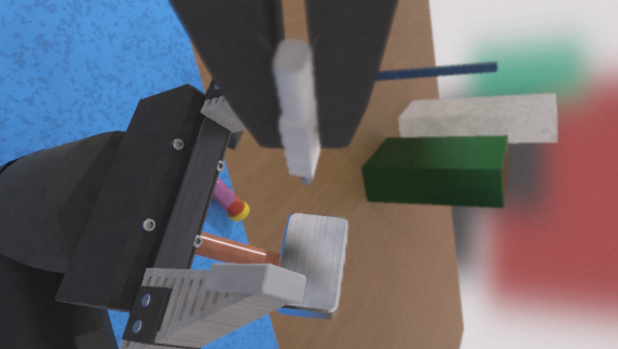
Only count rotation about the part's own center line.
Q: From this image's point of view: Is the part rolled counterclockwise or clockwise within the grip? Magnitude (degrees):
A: Clockwise, 11°
